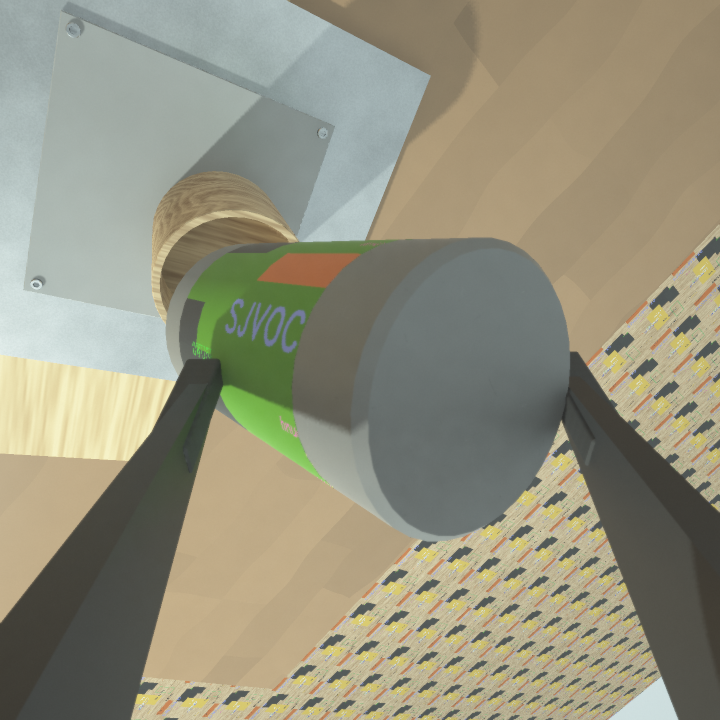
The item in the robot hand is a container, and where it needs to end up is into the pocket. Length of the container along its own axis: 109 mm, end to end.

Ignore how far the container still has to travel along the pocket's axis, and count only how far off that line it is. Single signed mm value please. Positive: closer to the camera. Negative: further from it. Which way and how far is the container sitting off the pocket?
3.1

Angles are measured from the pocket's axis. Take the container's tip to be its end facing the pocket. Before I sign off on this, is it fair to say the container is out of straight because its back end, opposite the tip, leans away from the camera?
No

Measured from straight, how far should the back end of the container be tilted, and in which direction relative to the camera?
14.3°, away from the camera

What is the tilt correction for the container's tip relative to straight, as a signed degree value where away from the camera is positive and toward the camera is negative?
-14.3°

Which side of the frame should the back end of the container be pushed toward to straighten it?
Left

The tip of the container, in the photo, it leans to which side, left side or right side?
left
